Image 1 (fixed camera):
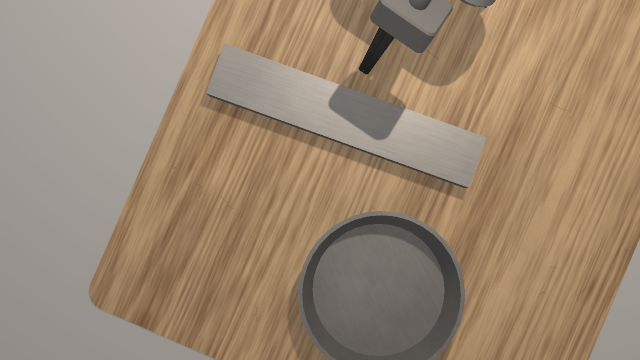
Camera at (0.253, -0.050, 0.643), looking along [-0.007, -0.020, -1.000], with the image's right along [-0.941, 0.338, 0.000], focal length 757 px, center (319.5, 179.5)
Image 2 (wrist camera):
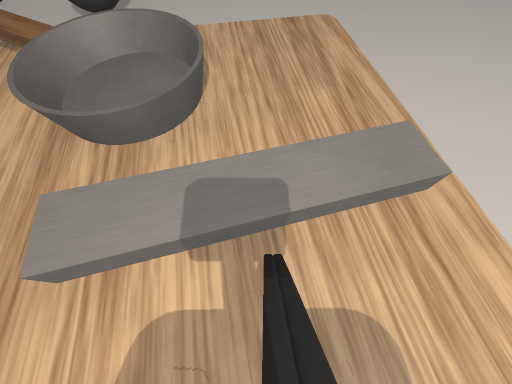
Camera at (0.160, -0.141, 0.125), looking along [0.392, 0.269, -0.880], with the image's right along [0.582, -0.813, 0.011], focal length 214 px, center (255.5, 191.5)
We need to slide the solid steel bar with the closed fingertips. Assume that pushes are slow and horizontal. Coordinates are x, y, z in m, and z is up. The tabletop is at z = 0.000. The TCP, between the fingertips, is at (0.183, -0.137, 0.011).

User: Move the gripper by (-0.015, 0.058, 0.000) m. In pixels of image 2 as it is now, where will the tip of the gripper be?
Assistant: (171, 220)

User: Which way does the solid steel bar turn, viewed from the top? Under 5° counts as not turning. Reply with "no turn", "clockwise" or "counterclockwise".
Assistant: clockwise
